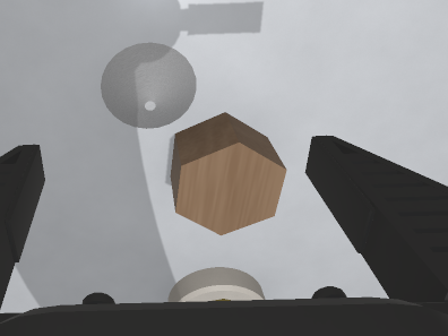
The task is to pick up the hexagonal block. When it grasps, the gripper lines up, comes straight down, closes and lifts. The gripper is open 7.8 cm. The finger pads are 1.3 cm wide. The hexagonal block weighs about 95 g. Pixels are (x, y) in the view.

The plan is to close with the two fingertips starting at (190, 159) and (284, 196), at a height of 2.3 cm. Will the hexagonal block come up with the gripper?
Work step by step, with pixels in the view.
Way in: a finger hits the hexagonal block at (196, 166).
Answer: No.
